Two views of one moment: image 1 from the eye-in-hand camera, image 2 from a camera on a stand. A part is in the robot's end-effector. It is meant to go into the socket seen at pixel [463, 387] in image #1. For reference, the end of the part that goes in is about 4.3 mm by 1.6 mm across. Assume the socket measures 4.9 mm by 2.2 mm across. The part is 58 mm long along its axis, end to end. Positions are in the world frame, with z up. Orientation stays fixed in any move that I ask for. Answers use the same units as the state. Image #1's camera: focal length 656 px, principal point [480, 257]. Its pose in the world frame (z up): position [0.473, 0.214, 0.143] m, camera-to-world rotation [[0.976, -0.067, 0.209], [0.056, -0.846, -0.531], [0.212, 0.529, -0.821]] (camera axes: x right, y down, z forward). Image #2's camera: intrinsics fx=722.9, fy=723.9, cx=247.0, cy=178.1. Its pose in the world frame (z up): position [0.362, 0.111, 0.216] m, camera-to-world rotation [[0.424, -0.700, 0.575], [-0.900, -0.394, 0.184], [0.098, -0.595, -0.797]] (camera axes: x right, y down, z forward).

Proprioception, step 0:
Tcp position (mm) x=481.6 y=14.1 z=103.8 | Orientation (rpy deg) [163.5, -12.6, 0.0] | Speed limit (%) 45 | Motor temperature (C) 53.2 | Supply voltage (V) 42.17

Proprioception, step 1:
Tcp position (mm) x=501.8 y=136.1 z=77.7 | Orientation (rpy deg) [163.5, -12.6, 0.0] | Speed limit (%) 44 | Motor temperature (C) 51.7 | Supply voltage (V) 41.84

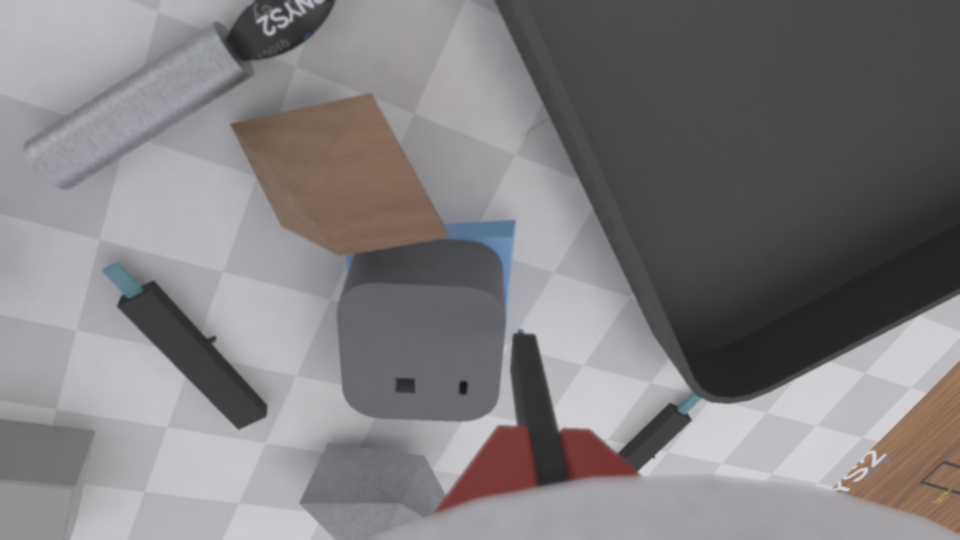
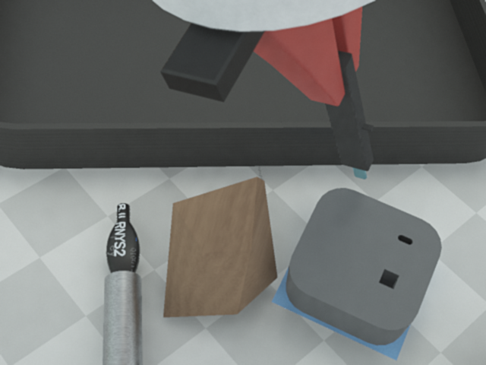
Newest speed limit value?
44%

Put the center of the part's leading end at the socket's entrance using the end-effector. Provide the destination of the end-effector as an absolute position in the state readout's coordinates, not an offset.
x=491.2 y=115.4 z=70.2

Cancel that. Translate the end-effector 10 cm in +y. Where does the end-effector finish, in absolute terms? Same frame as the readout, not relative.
x=501.8 y=236.1 z=77.7

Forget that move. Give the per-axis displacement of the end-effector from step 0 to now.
x=20.2 y=122.0 z=-26.1
